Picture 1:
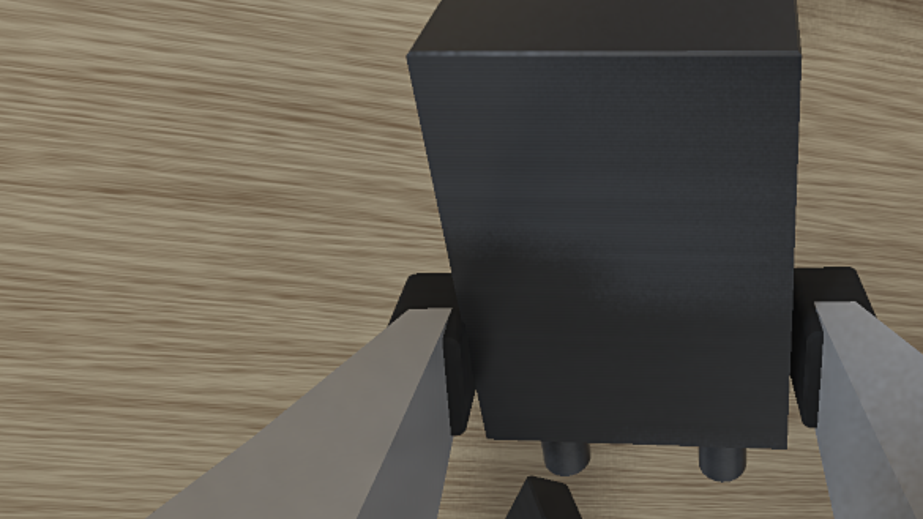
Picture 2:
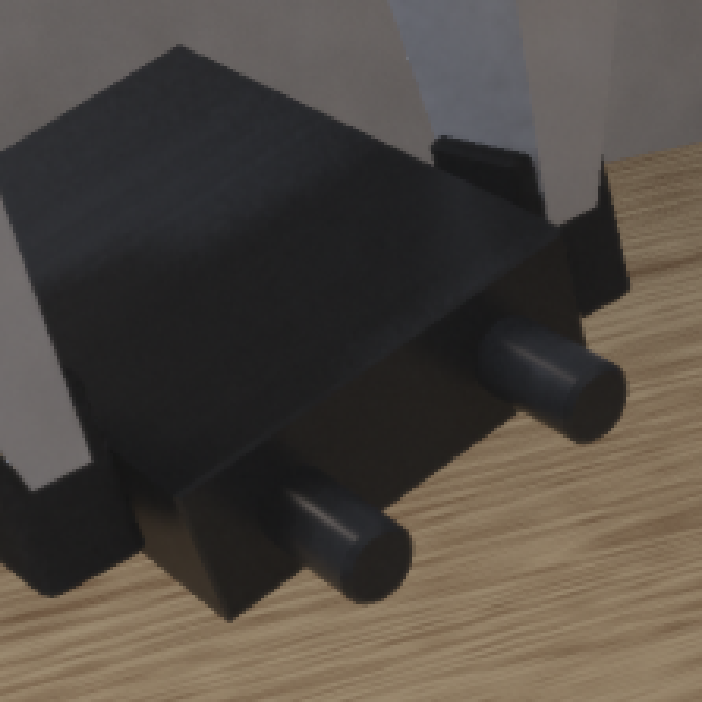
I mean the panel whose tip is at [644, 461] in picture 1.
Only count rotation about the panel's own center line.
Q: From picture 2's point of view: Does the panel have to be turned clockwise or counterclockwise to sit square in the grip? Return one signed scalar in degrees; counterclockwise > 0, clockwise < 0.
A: -6.2
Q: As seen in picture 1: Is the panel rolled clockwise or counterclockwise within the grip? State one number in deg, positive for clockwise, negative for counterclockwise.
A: 6.2
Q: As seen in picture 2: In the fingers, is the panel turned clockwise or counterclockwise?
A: Counterclockwise
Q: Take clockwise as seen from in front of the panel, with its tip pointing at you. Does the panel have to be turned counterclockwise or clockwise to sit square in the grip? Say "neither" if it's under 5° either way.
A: Clockwise
